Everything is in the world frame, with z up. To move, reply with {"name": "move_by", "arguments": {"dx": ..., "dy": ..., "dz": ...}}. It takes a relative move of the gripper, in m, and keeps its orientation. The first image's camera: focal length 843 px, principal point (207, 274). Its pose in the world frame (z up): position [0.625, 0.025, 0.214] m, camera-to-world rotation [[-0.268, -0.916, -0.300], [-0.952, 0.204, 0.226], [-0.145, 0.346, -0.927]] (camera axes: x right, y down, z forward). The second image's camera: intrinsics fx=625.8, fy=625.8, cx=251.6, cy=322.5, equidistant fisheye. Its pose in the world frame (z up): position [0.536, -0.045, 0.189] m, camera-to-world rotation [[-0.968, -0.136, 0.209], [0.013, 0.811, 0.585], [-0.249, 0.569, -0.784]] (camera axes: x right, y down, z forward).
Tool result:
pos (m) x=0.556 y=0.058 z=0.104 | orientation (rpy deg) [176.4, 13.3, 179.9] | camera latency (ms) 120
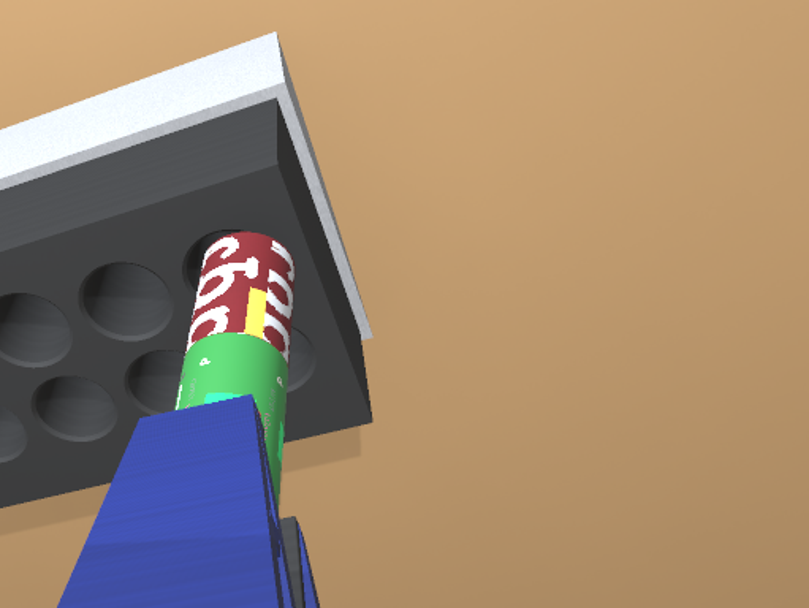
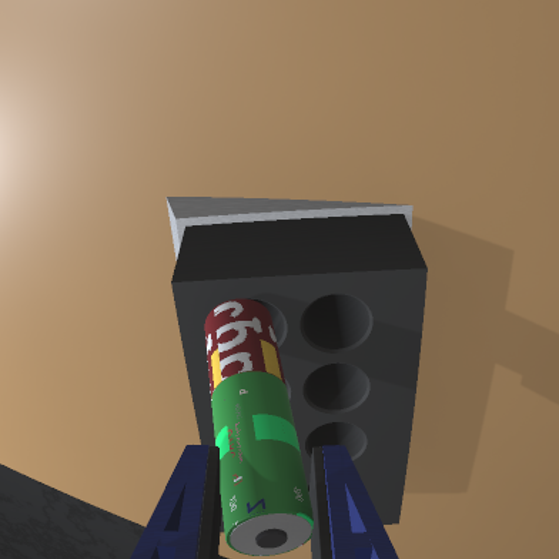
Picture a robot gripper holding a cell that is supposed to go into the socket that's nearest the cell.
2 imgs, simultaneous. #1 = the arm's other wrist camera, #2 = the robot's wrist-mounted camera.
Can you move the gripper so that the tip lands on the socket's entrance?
{"name": "move_by", "arguments": {"dx": -0.002, "dy": 0.005, "dz": -0.005}}
